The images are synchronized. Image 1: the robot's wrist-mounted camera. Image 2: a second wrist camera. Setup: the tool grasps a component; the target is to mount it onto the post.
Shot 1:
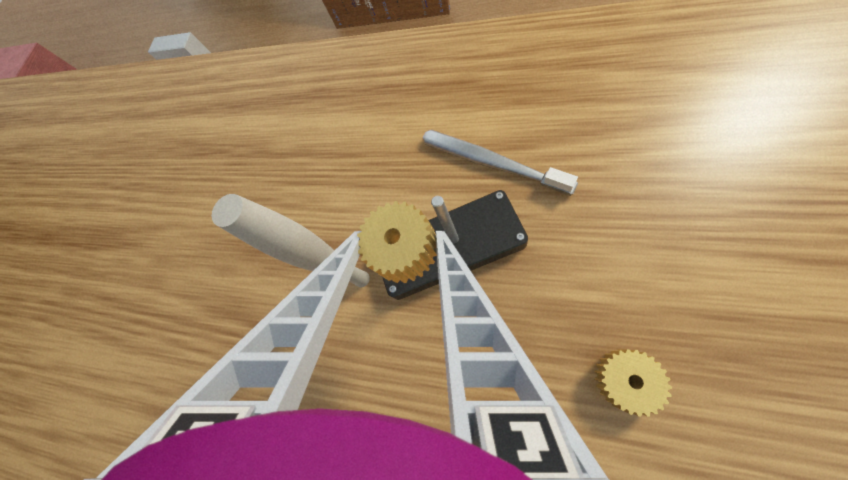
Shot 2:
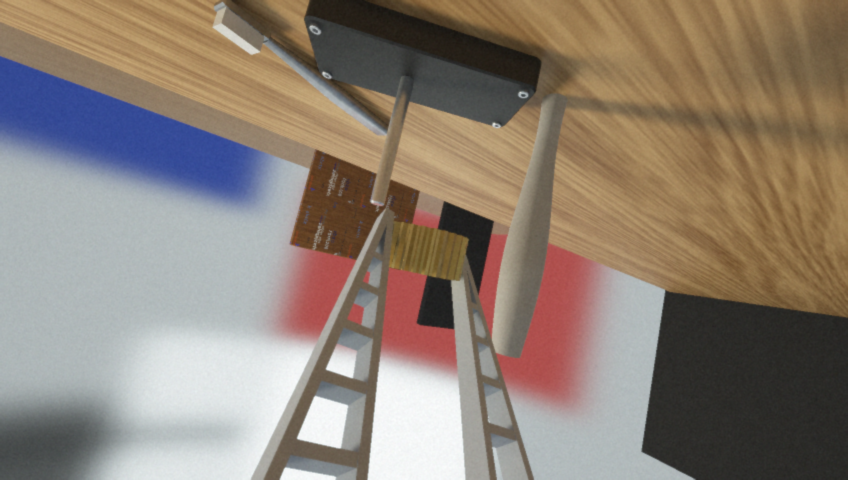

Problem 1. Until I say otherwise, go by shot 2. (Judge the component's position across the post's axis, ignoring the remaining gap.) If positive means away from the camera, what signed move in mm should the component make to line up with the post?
+22.4 mm

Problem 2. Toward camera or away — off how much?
22.4 mm toward the camera.

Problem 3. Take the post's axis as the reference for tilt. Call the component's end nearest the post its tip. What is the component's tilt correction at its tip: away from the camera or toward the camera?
The tip needs 2° away from the camera.

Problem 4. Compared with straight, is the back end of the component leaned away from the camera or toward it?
Away from the camera

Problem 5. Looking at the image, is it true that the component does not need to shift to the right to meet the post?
Yes

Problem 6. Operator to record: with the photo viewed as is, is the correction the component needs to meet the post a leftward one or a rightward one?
Leftward
